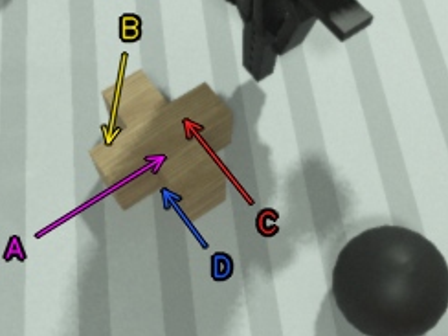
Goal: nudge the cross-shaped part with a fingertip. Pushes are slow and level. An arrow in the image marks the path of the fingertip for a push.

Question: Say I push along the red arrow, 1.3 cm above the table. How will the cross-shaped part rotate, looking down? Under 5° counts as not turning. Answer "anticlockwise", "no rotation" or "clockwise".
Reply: anticlockwise
